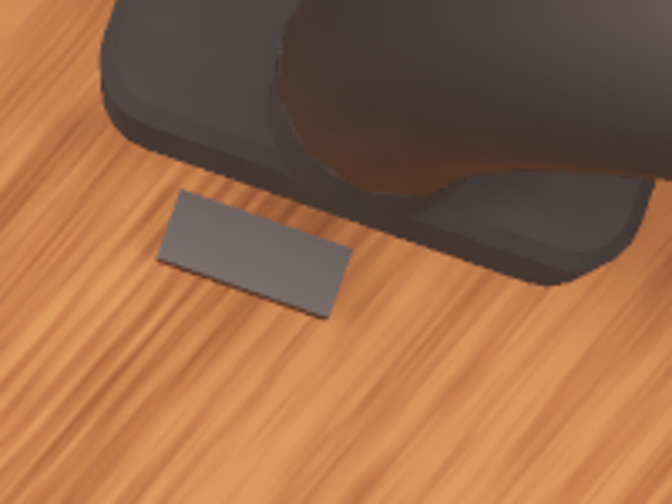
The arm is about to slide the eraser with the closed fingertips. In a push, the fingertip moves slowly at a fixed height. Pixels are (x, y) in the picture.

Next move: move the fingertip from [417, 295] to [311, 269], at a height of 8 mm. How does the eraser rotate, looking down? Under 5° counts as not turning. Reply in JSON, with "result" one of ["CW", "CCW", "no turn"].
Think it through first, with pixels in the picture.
In the picture, it goes mostly left.
The center of mass is at [253, 255].
The push's line passes through the center of mass.
Pushing left, through the center of mass, slides it with almost no turn.
Answer: {"result": "no turn"}
